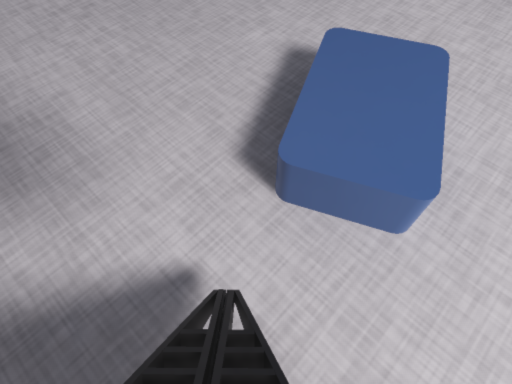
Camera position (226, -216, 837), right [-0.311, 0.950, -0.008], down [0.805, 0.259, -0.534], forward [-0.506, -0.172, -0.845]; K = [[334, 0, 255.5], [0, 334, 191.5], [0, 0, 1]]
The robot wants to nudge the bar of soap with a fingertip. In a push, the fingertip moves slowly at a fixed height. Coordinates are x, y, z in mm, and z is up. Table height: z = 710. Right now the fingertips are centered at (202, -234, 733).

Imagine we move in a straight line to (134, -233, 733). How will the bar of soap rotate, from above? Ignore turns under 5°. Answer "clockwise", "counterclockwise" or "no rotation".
clockwise

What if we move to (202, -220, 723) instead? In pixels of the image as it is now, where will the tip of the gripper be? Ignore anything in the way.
(270, 317)
